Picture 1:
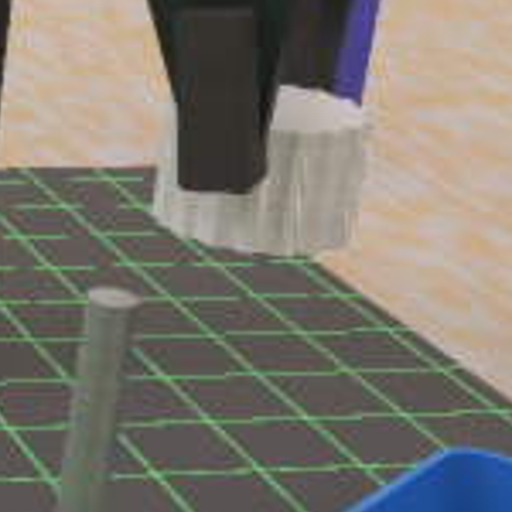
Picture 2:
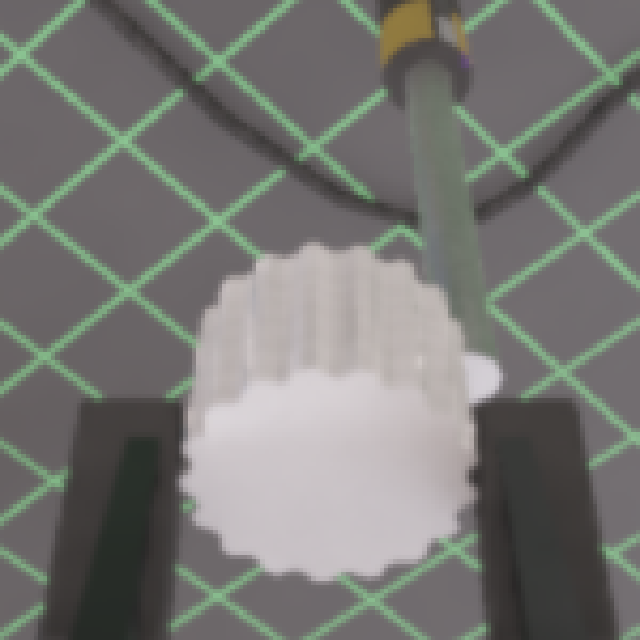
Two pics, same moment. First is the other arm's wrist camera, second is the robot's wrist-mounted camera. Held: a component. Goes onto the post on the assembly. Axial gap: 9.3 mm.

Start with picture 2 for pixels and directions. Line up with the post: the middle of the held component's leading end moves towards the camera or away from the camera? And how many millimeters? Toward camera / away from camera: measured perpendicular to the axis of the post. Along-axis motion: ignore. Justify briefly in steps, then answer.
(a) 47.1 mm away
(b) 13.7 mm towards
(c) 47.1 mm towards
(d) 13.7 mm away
Picture 2: leading end at [329, 348], post at [468, 378]
Picture 1: leading end at [250, 223], post at [113, 297]
Let g be the gap along the axis, d the offset away from picture 2's camera, and s the offset to the right in picture 2
s ≈ -13.9 mm
In picture 2 it looks -4.3 mm out along the axis: 0.68 g + 0.73 d + 0.05 s = -4.3
In picture 1 it looks 16.2 mm across the axis (right is positive): -0.98 d - 0.2 s = 16.2
Solving: g = 9.4 mm, d = -13.7 mm
Final answer: d
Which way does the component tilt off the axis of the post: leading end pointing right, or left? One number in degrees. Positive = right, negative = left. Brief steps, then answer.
Leading end at [329, 348]
10 mm back along its center line: [329, 424]
If it were straight, that would be at [330, 423]
The difference has a component of 1.0 px left
At about 11.08 px/mm, that's 1.0 / 11.08 = 0.1 mm
Its back end leans asin(0.1 / 10) = 1° that way, so its leading end points right
Final answer: 1
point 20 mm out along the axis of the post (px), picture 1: [134, 155]
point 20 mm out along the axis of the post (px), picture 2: [489, 527]
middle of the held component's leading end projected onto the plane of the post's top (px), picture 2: [329, 287]
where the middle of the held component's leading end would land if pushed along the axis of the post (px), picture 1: [239, 287]
